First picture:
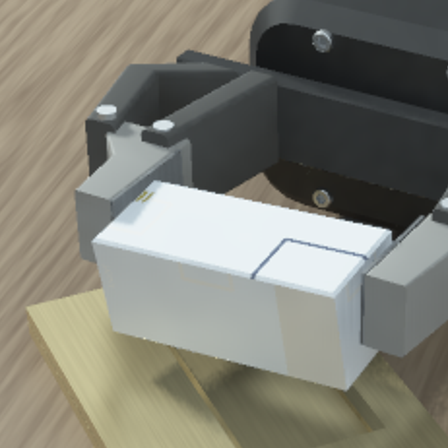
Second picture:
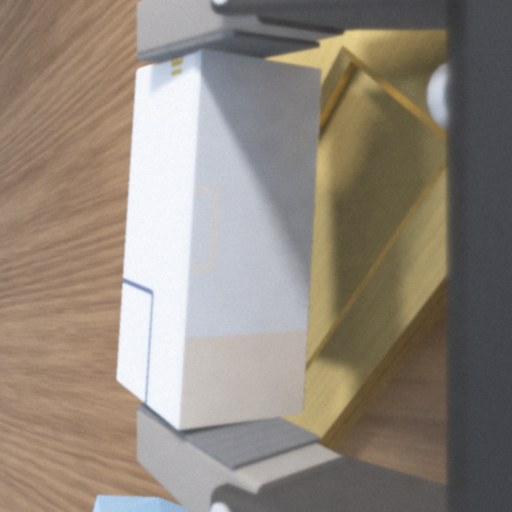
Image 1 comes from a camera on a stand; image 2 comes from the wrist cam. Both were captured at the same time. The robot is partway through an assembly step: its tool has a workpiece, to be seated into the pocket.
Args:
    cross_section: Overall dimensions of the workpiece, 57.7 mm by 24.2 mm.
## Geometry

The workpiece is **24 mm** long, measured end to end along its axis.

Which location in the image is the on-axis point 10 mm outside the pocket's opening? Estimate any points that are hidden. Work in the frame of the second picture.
[271, 234]

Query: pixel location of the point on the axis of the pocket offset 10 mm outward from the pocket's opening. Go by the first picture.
[256, 327]

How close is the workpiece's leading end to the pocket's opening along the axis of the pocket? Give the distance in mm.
9.4 mm

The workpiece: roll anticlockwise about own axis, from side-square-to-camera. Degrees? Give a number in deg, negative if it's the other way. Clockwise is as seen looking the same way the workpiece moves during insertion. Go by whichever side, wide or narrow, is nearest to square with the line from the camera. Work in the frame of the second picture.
-5

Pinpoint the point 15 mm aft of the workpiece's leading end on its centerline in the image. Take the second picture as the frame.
[202, 231]

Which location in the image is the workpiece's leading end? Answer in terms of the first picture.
[255, 329]

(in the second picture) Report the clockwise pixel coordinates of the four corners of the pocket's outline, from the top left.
[343, 59], [445, 147], [283, 388], [222, 289]

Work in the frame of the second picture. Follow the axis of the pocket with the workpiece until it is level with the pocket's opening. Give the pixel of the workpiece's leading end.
[311, 230]

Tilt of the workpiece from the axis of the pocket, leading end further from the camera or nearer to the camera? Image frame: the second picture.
Nearer

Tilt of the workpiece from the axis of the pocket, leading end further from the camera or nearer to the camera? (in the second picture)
Nearer

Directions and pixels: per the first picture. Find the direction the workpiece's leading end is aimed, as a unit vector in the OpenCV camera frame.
[0.11, 0.72, 0.68]

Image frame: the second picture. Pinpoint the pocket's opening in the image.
[312, 232]

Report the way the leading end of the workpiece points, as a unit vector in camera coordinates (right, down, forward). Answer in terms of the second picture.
[0.89, 0.07, 0.45]

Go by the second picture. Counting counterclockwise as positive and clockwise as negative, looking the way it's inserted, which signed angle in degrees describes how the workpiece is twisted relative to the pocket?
37°

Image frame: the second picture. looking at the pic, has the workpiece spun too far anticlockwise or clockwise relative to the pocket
anticlockwise

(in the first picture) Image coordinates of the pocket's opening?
[259, 365]

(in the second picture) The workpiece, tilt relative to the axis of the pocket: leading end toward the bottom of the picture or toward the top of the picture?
Down

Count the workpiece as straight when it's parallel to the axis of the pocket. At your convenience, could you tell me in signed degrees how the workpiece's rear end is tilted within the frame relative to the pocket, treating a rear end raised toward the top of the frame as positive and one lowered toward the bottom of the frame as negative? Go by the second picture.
+4°

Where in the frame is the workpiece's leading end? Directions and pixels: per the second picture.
[273, 232]

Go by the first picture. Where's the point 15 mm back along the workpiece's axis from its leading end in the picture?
[245, 271]

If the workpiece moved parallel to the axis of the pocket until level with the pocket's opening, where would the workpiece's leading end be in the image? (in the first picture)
[257, 365]
